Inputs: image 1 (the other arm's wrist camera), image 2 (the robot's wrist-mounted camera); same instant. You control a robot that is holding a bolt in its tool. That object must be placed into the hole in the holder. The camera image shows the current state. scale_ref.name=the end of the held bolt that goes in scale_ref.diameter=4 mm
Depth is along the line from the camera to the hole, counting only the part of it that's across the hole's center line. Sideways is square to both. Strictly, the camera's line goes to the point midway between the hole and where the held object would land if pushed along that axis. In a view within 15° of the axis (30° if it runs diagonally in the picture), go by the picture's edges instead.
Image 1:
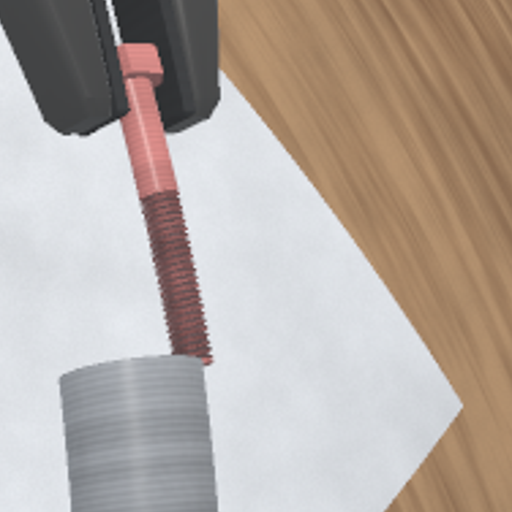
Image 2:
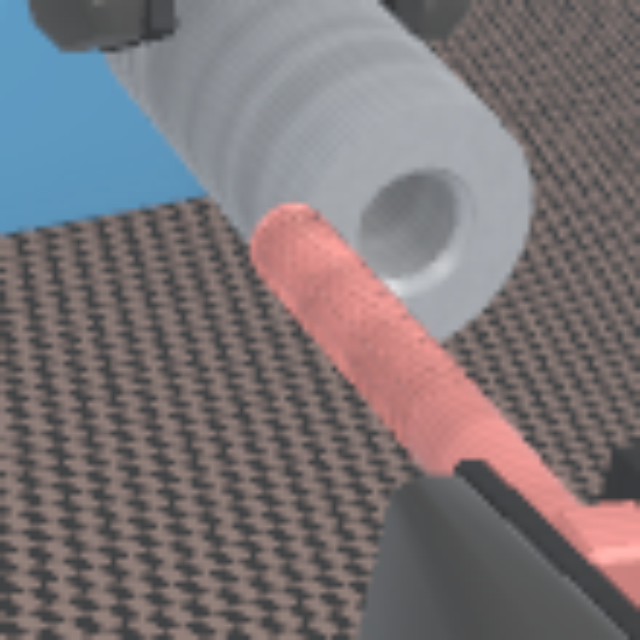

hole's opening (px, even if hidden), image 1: [130, 370]
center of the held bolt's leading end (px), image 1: [194, 366]
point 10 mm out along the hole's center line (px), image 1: [114, 256]
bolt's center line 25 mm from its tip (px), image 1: [133, 96]
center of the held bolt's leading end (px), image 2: [284, 239]
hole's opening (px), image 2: [414, 233]
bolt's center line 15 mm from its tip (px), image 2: [442, 418]
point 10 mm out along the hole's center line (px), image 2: [510, 347]
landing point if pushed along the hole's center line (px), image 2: [282, 236]
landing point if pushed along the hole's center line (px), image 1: [194, 369]
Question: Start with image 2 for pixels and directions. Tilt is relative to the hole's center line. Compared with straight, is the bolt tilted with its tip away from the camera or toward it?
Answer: It's tilted with its tip toward the camera.
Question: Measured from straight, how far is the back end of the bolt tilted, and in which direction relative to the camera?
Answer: 3°, away from the camera
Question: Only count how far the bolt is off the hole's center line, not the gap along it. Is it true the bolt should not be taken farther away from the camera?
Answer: No
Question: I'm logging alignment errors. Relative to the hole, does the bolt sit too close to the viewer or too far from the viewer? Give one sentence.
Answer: It sits too close to the viewer.
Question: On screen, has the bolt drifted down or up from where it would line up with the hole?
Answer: Down
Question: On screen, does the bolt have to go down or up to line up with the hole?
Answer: Up
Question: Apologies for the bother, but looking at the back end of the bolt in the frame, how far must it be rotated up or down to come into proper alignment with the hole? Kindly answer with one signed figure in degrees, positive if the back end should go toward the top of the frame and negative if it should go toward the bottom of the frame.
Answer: -2°
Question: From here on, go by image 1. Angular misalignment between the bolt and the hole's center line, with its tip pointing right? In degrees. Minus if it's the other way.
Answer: 3
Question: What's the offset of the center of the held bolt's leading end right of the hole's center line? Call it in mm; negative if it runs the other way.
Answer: 5.8
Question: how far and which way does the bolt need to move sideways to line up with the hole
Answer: 5.8 mm left
